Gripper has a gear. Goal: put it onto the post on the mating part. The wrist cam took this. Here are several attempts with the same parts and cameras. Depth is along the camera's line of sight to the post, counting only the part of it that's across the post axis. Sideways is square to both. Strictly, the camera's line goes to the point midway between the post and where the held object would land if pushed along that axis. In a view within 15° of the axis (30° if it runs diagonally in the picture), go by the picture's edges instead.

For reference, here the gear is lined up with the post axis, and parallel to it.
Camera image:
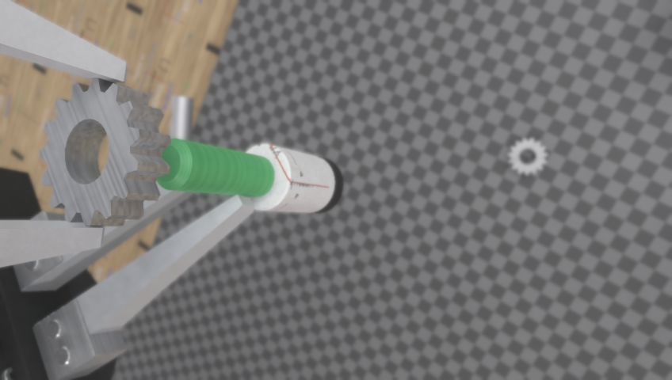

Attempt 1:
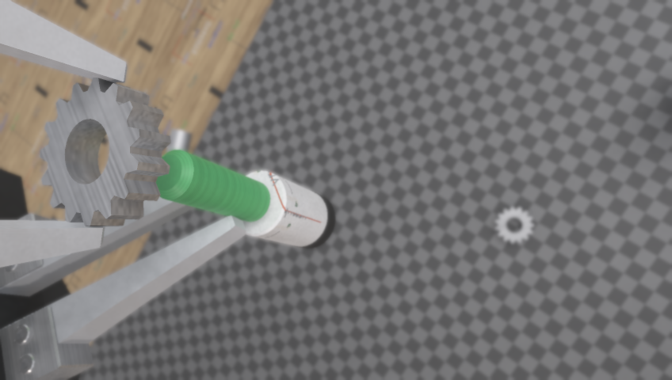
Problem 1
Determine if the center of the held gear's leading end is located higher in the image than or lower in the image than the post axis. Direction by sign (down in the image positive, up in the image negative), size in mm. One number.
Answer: 0.0
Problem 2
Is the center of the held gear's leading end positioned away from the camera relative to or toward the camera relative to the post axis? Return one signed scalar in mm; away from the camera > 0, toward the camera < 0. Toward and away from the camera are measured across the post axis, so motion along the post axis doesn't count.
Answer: -0.1
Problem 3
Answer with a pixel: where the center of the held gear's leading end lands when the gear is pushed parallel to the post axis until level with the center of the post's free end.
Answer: (167, 172)

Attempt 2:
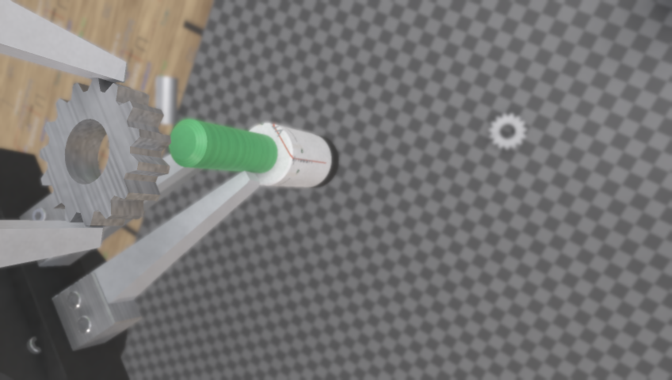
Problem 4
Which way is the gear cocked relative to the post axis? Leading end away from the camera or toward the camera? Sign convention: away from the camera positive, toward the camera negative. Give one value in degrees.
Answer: -3
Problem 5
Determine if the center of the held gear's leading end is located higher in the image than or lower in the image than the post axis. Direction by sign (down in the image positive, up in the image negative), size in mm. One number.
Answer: 4.6
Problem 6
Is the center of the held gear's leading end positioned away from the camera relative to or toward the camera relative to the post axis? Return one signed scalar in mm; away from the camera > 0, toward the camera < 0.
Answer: -3.3
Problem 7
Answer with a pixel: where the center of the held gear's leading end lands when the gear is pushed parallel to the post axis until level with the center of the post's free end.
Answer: (191, 163)

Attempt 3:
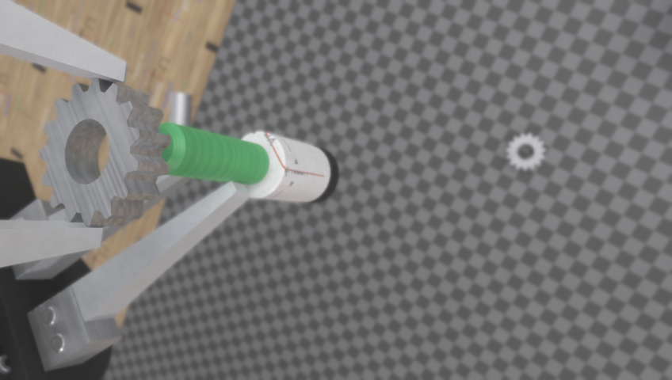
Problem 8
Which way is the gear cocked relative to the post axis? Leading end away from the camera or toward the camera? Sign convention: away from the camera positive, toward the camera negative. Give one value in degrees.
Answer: 0
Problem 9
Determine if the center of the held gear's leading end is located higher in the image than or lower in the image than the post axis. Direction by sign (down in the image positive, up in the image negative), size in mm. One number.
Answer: 3.2
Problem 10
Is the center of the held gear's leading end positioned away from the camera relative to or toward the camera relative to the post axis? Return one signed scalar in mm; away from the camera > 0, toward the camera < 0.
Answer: -1.8
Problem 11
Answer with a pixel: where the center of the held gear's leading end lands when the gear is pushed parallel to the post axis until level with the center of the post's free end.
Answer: (163, 162)

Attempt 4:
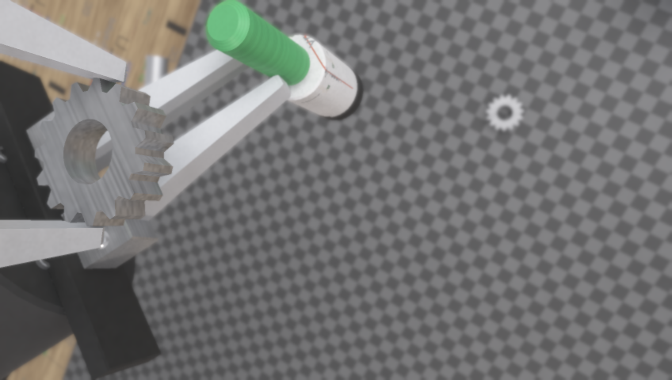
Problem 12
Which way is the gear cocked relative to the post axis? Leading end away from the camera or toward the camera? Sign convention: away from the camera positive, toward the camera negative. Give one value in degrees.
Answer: 0
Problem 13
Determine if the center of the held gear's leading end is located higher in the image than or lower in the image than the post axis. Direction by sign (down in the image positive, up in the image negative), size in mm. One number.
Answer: 33.7
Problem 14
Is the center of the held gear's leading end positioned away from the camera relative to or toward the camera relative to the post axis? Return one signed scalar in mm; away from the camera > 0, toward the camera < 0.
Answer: 0.2
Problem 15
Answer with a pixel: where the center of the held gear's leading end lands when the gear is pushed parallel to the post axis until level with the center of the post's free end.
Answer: (175, 164)

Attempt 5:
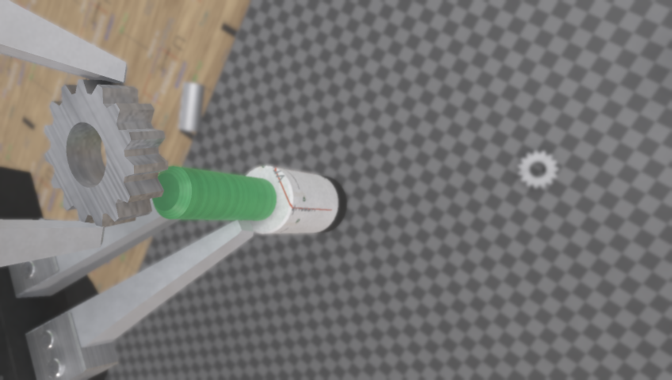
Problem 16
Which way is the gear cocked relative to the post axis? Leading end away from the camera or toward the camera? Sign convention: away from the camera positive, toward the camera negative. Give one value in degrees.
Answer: -3
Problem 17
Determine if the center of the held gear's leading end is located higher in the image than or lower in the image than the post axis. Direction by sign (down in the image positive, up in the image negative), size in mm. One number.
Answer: -7.0
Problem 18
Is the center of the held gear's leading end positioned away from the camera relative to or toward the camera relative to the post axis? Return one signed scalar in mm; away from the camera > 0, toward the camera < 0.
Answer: 1.9
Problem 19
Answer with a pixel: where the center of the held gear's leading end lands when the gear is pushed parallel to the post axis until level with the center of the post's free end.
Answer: (162, 158)

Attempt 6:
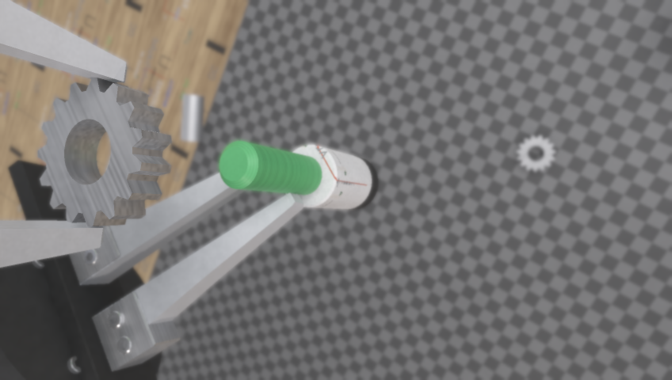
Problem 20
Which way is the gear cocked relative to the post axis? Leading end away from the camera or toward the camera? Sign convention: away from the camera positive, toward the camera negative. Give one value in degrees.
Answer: 2
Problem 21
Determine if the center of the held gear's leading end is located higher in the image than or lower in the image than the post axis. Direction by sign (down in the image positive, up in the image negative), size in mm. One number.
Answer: 1.8
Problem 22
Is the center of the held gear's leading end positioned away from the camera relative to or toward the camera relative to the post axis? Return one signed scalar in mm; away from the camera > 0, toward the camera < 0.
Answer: 7.9
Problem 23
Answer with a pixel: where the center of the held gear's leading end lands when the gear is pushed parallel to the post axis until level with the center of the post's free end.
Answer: (206, 167)

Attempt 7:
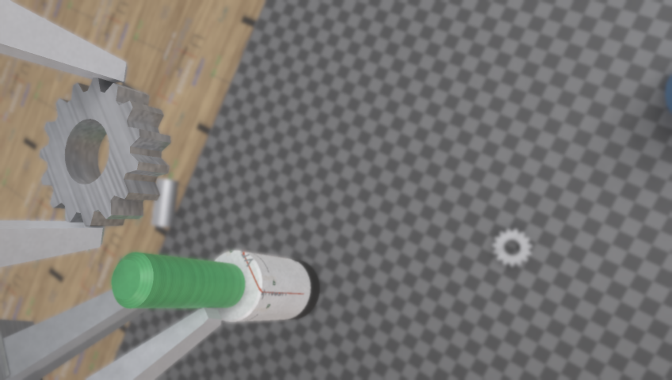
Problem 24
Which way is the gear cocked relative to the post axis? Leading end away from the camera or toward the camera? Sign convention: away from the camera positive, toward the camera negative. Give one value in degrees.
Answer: 0
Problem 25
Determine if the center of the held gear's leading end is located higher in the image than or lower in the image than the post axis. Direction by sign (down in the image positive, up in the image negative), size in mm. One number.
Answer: -24.0
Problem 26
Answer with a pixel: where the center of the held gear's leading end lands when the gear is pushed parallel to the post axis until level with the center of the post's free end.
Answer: (151, 166)
